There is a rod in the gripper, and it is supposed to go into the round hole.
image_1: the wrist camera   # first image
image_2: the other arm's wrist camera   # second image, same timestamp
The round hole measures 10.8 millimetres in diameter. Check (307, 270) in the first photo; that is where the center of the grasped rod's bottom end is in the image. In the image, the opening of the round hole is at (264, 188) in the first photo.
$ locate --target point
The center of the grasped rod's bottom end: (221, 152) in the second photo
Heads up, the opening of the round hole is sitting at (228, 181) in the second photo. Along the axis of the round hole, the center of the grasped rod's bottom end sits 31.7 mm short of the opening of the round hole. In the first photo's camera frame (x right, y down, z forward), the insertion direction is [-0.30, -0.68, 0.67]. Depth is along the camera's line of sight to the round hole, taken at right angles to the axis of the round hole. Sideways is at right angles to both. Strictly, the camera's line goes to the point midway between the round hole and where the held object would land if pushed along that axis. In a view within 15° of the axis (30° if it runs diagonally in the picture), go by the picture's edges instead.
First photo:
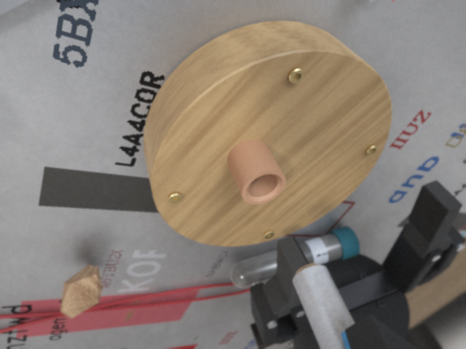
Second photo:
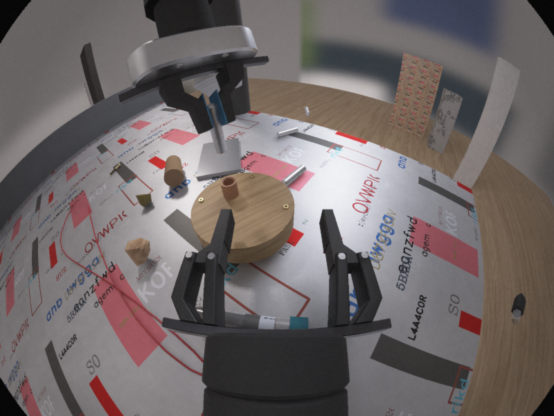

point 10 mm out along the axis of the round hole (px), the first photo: (275, 210)
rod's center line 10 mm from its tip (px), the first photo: (323, 305)
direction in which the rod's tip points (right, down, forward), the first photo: [-0.26, -0.69, 0.67]
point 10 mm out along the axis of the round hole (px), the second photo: (226, 172)
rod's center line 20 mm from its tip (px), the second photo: (216, 130)
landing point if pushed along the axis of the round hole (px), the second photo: (228, 181)
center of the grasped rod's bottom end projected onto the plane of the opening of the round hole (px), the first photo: (264, 187)
